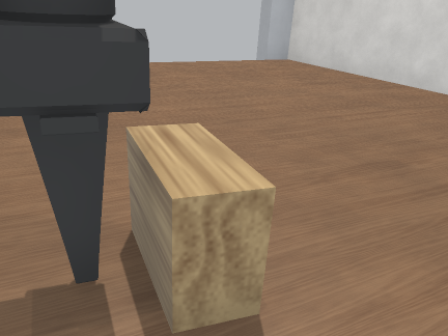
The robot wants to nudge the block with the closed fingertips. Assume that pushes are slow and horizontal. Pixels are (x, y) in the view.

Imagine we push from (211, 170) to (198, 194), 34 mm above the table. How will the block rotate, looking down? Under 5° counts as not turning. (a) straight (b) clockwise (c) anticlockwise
c
